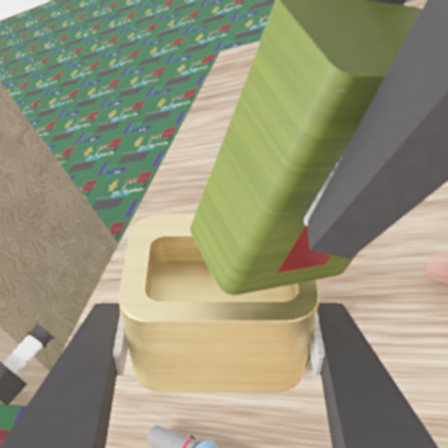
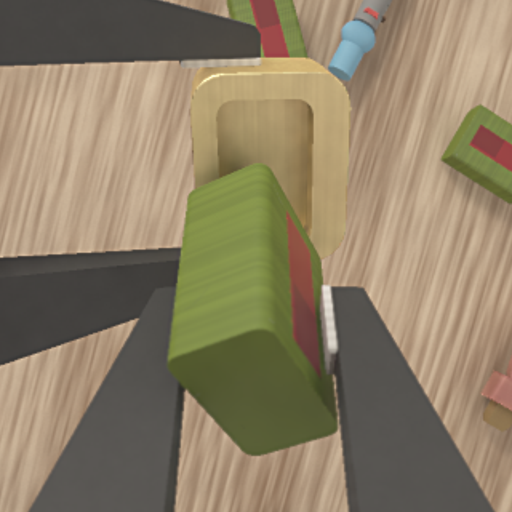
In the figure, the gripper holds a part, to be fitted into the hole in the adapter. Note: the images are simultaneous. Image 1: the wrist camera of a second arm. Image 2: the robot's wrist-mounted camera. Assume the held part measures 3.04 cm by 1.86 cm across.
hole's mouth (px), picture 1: (221, 266)
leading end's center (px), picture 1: (269, 249)
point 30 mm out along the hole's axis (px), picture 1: (222, 143)
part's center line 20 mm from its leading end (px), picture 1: (312, 173)
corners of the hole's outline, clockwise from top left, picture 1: (150, 235), (291, 235), (300, 301), (143, 301)
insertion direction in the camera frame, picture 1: [0.00, 0.65, 0.76]
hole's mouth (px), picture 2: (266, 176)
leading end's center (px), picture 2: (257, 232)
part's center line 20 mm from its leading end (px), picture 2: (257, 296)
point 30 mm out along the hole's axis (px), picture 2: (280, 222)
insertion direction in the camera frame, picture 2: [-0.10, -0.47, 0.88]
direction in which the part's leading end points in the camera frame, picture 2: [-0.03, -0.71, 0.70]
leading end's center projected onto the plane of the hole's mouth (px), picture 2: (254, 220)
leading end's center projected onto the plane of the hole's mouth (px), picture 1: (267, 275)
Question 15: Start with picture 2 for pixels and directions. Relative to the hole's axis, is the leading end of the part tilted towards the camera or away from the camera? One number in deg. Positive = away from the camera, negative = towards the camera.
-16
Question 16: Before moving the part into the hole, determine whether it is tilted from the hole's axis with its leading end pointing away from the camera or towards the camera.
towards
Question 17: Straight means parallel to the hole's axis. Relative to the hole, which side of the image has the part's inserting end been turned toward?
Right
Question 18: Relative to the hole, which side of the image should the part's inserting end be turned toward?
Left
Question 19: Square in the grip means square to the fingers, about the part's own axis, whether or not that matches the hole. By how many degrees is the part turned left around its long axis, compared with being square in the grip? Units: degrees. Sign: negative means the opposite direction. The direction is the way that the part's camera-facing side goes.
+26
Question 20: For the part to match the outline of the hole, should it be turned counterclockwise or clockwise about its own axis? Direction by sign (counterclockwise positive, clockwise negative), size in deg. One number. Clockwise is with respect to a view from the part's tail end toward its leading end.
-26
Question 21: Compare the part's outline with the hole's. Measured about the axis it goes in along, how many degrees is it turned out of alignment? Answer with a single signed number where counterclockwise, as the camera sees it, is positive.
+26 degrees
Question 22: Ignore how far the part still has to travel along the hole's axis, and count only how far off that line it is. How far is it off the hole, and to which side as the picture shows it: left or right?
4.8 mm to the left
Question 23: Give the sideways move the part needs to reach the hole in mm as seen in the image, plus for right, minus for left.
+4.8 mm
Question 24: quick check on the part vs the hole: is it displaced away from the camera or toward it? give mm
away from the camera, 8.9 mm
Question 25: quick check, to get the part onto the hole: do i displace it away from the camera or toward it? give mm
toward the camera, 8.9 mm
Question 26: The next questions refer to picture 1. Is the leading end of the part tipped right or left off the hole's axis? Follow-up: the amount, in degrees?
18° left
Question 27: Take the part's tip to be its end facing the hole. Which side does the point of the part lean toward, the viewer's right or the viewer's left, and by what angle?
The viewer's left, 18°
